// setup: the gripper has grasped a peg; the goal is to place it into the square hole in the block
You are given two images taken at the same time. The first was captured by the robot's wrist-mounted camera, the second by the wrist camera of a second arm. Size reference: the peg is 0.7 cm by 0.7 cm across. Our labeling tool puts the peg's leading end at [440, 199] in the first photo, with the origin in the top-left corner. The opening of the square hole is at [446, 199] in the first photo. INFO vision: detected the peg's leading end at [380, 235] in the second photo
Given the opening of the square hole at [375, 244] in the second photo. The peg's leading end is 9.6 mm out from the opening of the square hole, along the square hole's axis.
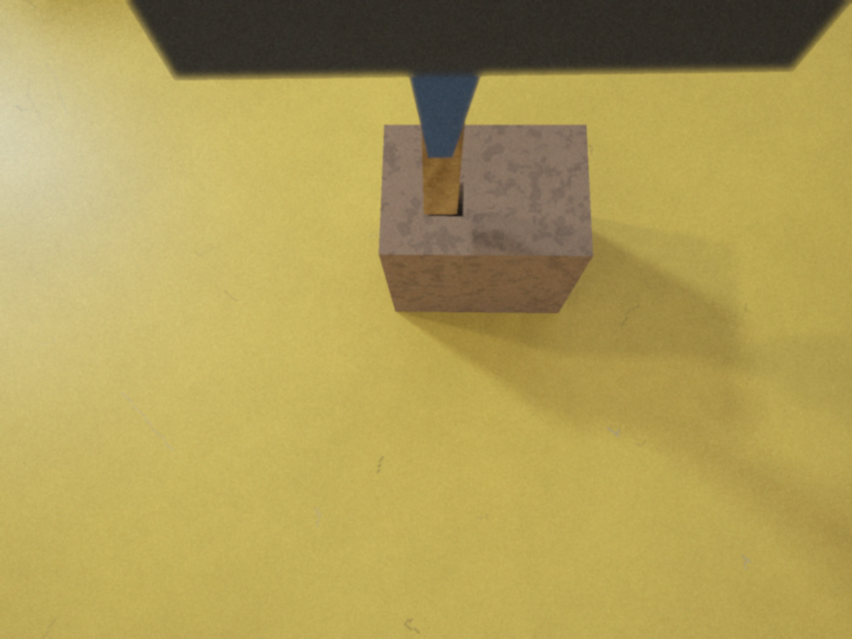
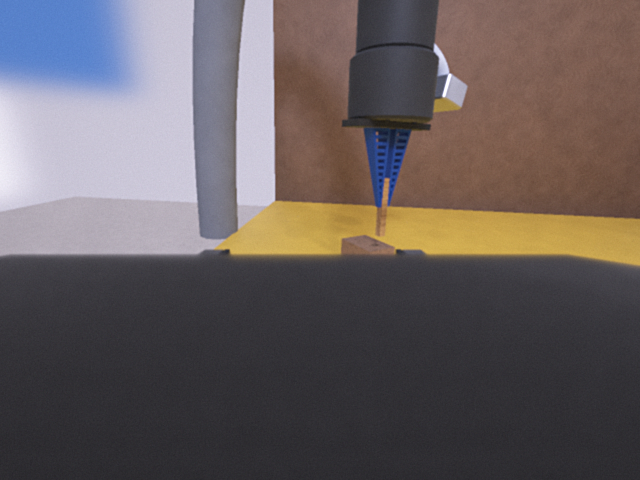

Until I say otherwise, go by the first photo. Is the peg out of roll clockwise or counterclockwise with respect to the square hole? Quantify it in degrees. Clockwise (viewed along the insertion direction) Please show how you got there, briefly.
Across its bottom, its midline runs from [423, 199] to [456, 198]
Matched to the square hole, that would run from [423, 198] to [456, 199]
So it's rolled about 2° counterclockwise
Final answer: 2 degrees counterclockwise

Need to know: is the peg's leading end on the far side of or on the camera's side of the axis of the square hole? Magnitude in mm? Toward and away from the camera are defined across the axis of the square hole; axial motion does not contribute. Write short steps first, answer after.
The first photo: bottom at [440, 199], square hole at [446, 199]
The second photo: bottom at [380, 235], square hole at [375, 244]
Let g be the gap along the axis, d the offset away from the first photo's camera, and s the offset to the right in the first photo
s ≈ -1.4 mm
In the first photo it looks 0.1 mm out along the axis: 0.43 g + 0.9 d + 0.01 s = 0.1
In the second photo it looks 9.8 mm out along the axis: 0.95 g - 0.21 d + 0.22 s = 9.8
Solving: g = 9.6 mm, d = -4.5 mm
Final answer: 4.5 mm to the camera's side

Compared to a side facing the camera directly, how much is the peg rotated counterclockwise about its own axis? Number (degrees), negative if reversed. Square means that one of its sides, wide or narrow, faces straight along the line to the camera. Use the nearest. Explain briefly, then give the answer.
Across its bottom, its midline runs from [423, 199] to [456, 198]
Square to the camera, that would run from [423, 198] to [456, 199]
So it's rolled about 2° counterclockwise
Final answer: 2

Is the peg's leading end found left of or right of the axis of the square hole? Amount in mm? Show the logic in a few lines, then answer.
Bottom at [440, 199], square hole at [446, 199]
Gap along the axis ≈ 9.6 mm
Pushed straight in, it lands at [440, 217]
Its miss has a component of 6.1 px left
Scale that way ≈ 4.39 px/mm
Offset = 6.1 / 4.39 = 1.4 mm
Final answer: 1.4 mm left

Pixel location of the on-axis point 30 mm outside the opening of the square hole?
[445, 127]

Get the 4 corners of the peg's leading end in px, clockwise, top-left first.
[423, 184], [456, 183], [456, 214], [423, 214]

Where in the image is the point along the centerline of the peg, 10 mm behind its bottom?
[440, 176]

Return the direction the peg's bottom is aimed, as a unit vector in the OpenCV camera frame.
[0.01, 0.26, 0.96]

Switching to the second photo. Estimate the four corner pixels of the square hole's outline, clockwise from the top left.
[369, 244], [375, 243], [380, 245], [374, 246]

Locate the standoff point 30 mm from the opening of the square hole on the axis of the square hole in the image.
[377, 216]

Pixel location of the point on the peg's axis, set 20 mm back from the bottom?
[381, 216]

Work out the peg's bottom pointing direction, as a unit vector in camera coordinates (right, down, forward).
[-0.02, 0.96, 0.28]

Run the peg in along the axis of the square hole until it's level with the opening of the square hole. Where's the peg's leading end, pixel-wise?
[379, 244]

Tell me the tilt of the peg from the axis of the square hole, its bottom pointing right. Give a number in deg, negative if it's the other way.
1

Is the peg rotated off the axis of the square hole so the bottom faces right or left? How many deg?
1 degree right
